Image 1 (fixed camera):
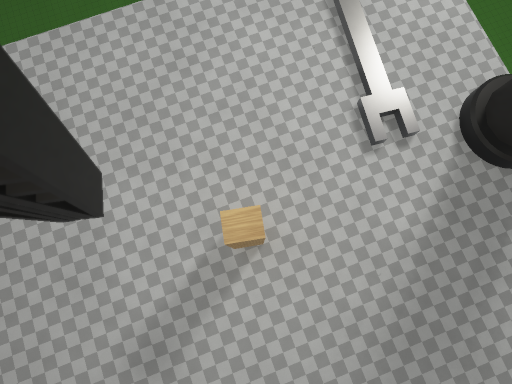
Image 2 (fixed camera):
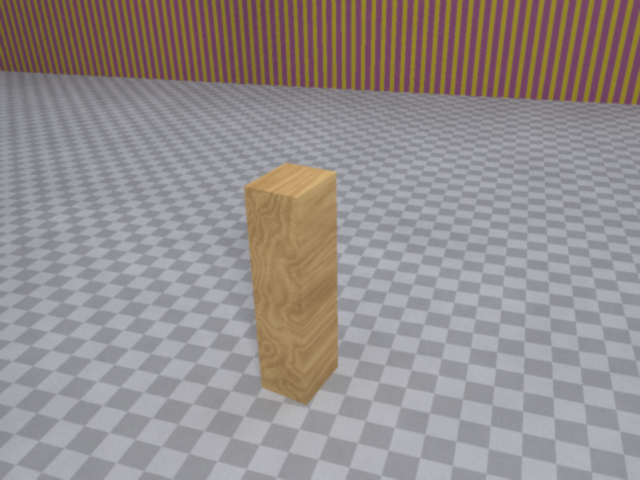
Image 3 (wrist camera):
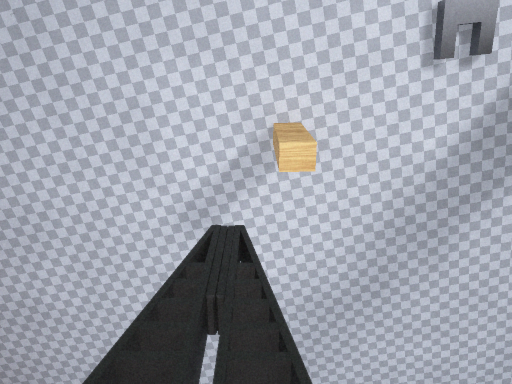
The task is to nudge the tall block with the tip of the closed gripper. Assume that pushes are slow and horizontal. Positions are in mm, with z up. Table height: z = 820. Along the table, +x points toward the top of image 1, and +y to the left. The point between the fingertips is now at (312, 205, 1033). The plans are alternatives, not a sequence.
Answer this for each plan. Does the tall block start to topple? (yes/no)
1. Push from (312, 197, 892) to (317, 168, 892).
yes
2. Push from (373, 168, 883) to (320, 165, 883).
yes
